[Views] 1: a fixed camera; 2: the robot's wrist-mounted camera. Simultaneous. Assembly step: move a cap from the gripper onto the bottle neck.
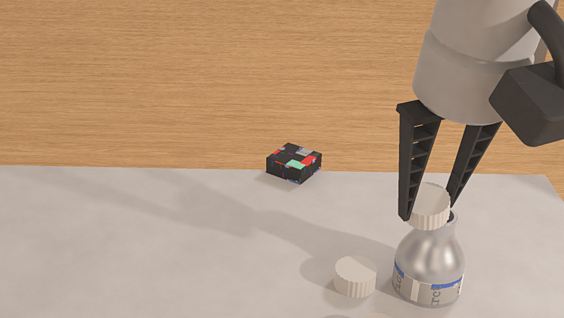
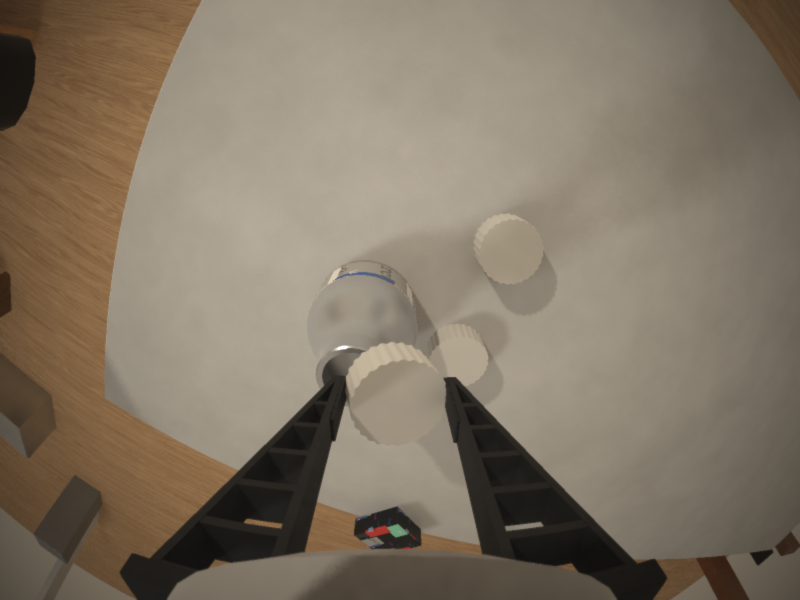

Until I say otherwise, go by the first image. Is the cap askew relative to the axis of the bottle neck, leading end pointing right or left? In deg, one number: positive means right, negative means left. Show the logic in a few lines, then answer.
Leading end at (425, 213)
10 mm back along its center line: (426, 204)
If it were straight, that would be at (427, 202)
The difference has a component of 1.1 px left
At about 1.35 px/mm, that's 1.1 / 1.35 = 0.8 mm
Its tail end leans asin(0.8 / 10) = 5° that way, so its leading end points right
=> 5

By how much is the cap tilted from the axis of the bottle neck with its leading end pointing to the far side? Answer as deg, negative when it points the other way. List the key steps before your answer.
Leading end at (425, 213)
10 mm back along its center line: (426, 204)
If it were straight, that would be at (427, 202)
The difference has a component of 1.8 px to the near side
At about 0.7 px/mm, that's 1.8 / 0.7 = 2.6 mm
Its tail end leans asin(2.6 / 10) = 15° that way, so its leading end points to the far side
=> 15

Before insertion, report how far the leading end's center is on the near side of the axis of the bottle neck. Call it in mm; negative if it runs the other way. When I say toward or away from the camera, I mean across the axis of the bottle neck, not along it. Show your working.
The first image: leading end at (425, 213), bottle neck at (437, 214)
The second image: leading end at (390, 384), bottle neck at (352, 379)
Let g be the gap along the axis, d the offset away from the first image's camera, and s the offset to the right in the first image
s ≈ -9.1 mm
In the first image it looks -0.8 mm out along the axis: 0.84 g + 0.54 d + 0.01 s = -0.8
In the second image it looks 14.5 mm across the axis (right is positive): -0.54 d - 0.84 s = 14.5
Solving: g = 7.3 mm, d = -12.7 mm
=> 12.7
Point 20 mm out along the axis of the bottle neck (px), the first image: (441, 192)
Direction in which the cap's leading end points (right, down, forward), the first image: [0.13, 0.73, 0.67]
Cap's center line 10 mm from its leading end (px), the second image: (396, 396)
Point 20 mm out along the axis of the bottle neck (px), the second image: (347, 410)
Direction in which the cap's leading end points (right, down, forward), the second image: [-0.25, -0.25, 0.94]
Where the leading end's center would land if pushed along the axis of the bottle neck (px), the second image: (390, 373)
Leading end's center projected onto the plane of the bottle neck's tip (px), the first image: (424, 221)

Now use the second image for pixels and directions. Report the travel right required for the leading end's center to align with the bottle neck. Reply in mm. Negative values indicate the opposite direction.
-15.0
